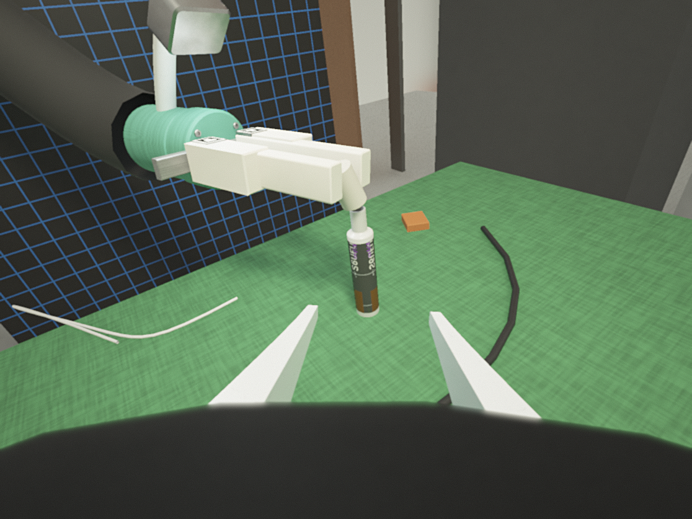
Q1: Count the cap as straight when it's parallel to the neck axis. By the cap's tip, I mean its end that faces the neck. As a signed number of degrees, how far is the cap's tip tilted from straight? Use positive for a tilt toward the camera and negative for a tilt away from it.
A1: -9°
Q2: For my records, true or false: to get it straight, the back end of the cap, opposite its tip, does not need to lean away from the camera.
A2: False
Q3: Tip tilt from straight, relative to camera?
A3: 9° away from the camera.
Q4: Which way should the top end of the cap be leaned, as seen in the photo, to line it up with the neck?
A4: Right
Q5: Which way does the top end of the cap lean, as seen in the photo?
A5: Left
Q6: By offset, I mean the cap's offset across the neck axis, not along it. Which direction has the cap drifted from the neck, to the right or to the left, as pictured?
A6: It has drifted to the left.
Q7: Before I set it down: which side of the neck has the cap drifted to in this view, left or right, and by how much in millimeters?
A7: Left, 1 millimeter
